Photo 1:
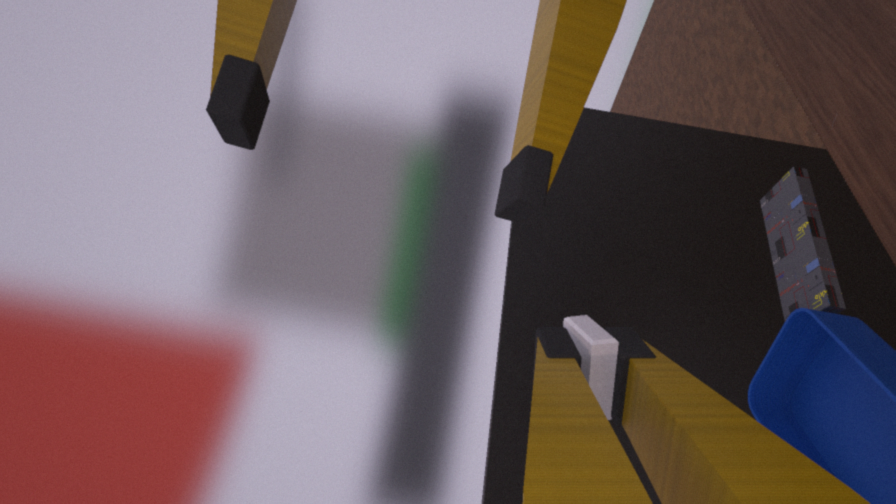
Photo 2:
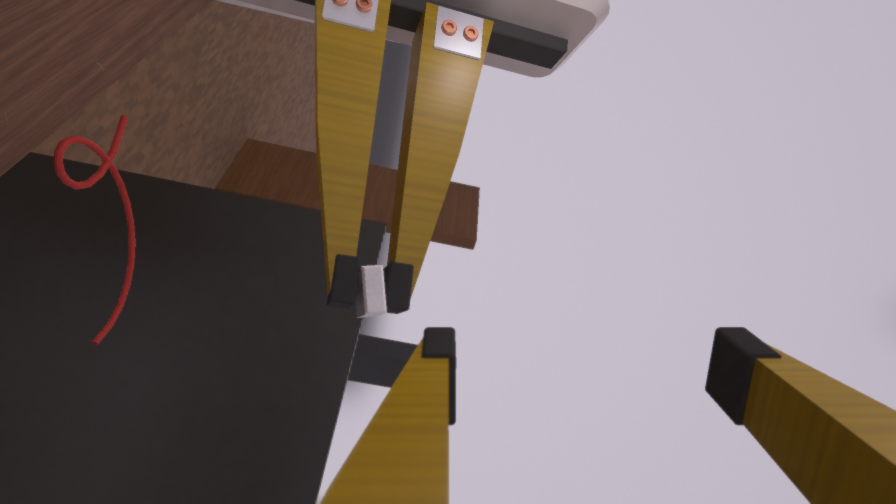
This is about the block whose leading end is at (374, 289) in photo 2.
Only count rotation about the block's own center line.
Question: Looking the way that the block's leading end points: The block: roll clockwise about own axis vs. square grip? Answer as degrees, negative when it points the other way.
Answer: +11.8
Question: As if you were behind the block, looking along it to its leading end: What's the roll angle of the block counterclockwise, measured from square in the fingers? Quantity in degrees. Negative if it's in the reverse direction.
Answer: -11.8
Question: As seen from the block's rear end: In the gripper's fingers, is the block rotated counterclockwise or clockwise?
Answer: clockwise
